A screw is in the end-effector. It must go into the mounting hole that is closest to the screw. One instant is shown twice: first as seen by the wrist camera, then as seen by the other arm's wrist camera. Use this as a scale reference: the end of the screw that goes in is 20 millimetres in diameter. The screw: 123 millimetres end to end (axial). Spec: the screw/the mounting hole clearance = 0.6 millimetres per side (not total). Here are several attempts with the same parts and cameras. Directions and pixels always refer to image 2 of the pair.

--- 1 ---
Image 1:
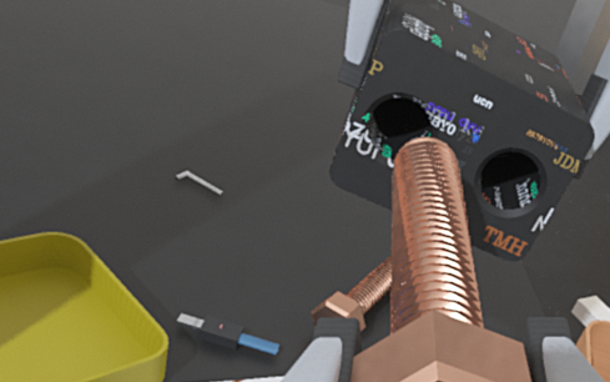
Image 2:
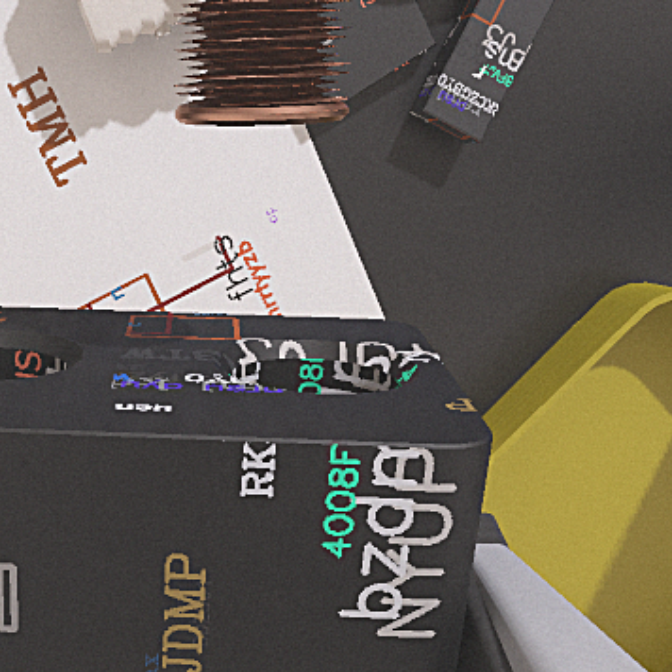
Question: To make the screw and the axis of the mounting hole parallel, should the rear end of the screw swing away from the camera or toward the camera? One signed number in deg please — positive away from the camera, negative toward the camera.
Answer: 0.0

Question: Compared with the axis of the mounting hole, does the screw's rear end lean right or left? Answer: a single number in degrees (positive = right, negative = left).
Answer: -2.8
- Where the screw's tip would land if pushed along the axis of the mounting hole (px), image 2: [245, 367]
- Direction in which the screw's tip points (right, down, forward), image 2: [0.03, 0.91, 0.42]

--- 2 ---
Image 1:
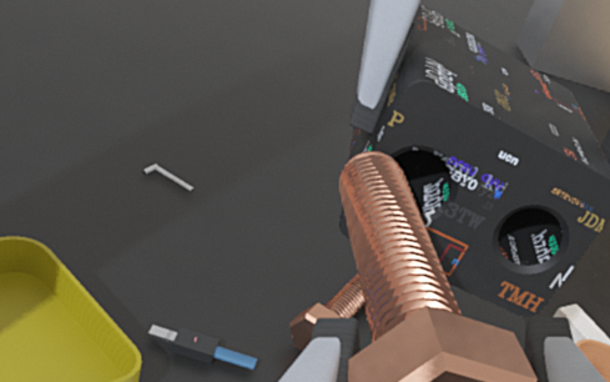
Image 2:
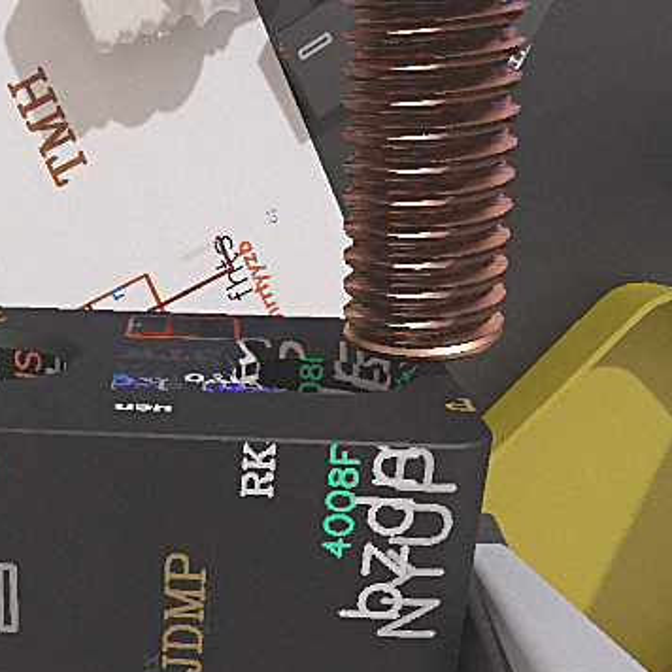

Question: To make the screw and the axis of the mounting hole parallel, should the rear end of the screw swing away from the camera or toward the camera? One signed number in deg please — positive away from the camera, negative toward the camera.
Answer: 7.8

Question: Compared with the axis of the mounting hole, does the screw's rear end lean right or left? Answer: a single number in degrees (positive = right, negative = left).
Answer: -5.0
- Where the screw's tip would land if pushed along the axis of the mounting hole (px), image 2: [418, 359]
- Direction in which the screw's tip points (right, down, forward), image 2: [0.09, 0.85, 0.52]
